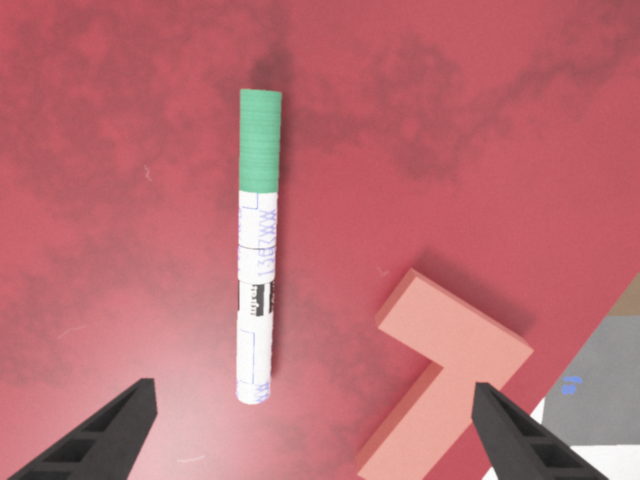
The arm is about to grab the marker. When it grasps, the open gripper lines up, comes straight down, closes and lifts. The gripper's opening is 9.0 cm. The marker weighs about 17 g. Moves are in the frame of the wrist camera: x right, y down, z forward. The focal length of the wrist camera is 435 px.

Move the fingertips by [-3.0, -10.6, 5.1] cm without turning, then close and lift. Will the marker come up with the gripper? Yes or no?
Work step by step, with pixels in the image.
Open fingertips: [129, 86] and [353, 90]
Their height above the table: 0.7 cm
Way in: clear.
The fingers overlap it by 0.9 cm from their tips.
Width at the pads: 1.5 cm
Once gripped, the pads press on it head-on.
Weight: about 17 g
Center of mass: [256, 256], 6.8 cm horizontally from the middle of where it's gripped
The pads can hold that.
Answer: Yes

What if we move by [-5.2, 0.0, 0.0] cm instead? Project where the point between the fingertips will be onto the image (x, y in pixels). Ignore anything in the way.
[133, 398]

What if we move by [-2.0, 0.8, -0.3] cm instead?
[242, 431]
